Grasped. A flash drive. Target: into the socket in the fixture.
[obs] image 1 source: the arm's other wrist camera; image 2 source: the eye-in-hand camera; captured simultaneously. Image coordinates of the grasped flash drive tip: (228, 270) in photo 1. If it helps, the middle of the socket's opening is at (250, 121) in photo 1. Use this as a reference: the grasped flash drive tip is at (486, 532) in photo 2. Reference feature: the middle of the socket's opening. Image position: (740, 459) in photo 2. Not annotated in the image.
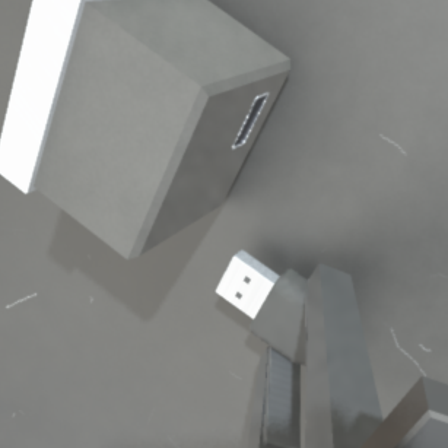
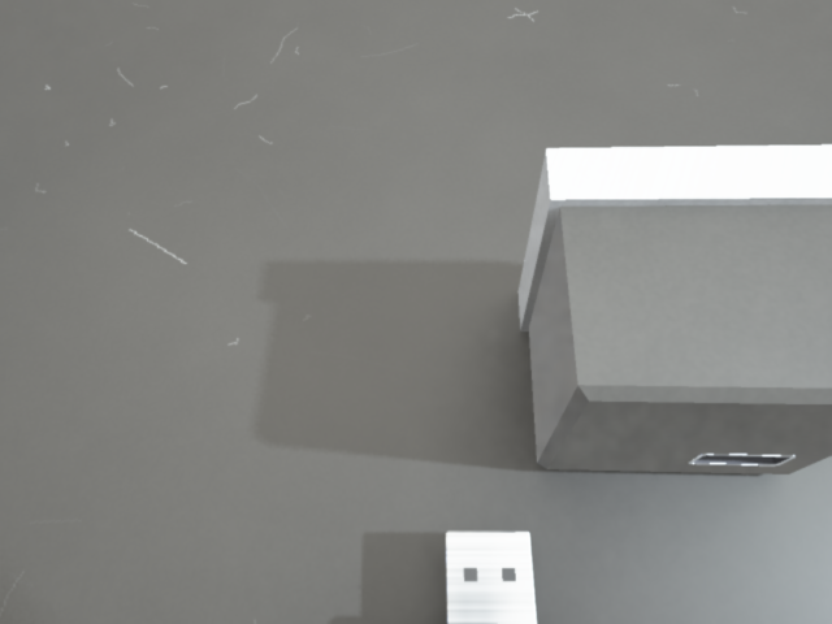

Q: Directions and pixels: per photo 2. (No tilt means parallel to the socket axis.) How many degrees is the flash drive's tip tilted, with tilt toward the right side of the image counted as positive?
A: -2°

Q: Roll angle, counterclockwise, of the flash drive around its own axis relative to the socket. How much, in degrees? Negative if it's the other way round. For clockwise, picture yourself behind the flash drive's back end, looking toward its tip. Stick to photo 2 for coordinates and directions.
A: 0

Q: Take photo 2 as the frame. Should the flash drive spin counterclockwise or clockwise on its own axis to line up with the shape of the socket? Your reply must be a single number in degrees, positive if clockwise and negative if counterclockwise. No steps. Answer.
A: 0

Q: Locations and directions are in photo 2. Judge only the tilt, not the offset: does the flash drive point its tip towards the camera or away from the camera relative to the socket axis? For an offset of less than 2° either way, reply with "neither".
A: neither

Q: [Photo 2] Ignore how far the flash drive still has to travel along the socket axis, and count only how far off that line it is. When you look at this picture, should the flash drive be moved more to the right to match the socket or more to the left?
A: right
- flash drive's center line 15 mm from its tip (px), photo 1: (278, 306)
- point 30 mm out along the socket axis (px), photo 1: (365, 206)
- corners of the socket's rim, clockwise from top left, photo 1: (256, 98), (267, 94), (243, 142), (232, 147)
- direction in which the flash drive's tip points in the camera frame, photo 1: [-0.81, -0.57, 0.11]
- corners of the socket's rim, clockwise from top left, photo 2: (691, 463), (703, 454), (792, 456), (775, 464)
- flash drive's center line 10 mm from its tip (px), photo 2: (490, 609)
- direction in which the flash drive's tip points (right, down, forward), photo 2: [0.00, -0.89, 0.45]
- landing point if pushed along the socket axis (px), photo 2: (485, 459)
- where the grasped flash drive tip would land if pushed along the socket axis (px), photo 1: (193, 244)

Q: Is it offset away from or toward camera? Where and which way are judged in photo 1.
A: Away

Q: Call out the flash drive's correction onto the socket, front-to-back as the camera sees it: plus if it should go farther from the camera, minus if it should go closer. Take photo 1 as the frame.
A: -22.5 mm

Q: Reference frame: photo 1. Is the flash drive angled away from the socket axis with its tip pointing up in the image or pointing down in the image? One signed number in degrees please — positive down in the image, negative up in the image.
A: 2
